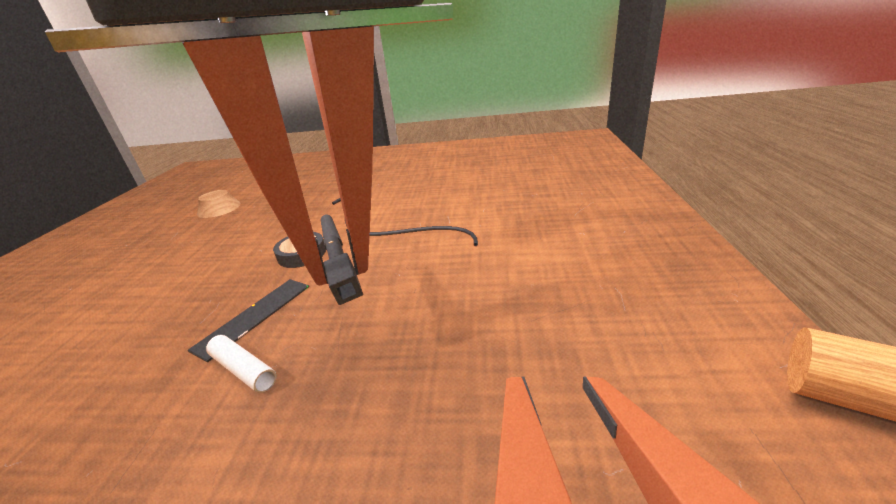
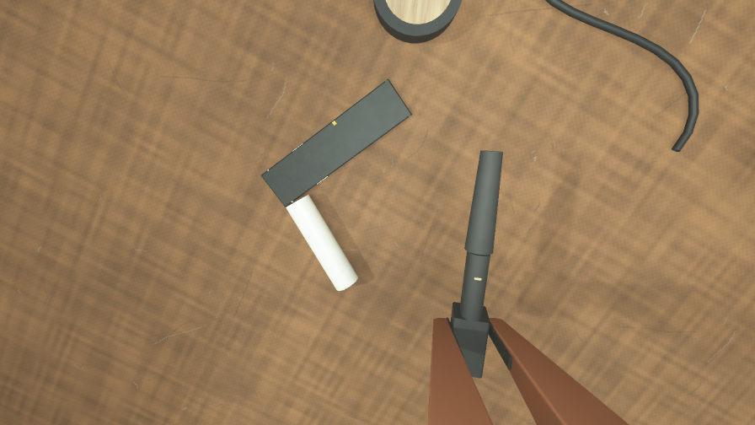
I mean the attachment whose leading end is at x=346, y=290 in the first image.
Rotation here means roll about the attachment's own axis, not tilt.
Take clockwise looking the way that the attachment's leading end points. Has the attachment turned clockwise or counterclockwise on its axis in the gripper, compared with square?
clockwise
